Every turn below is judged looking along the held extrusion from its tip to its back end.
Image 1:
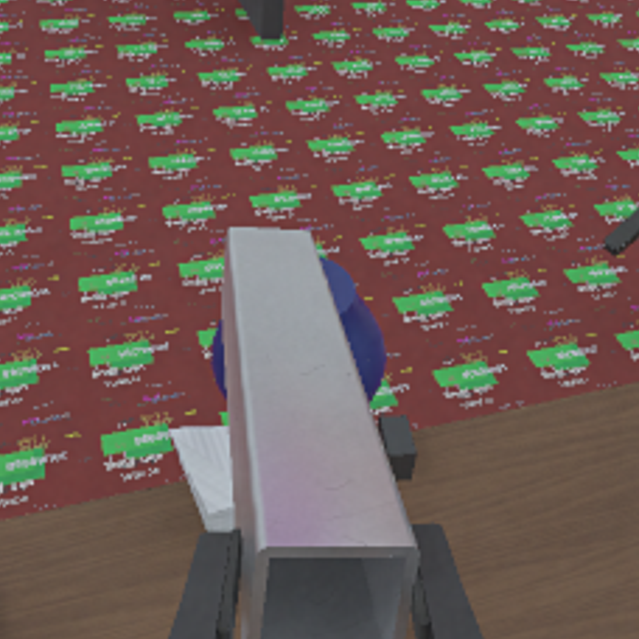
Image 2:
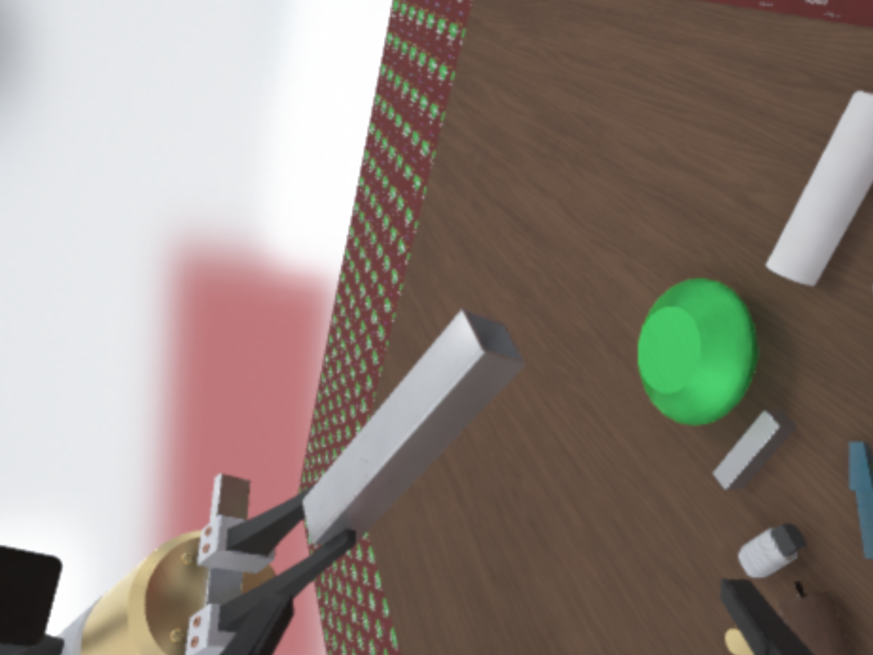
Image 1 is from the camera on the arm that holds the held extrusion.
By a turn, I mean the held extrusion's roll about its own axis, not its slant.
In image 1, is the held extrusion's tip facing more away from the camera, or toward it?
Away

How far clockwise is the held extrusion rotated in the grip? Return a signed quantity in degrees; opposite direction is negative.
-8
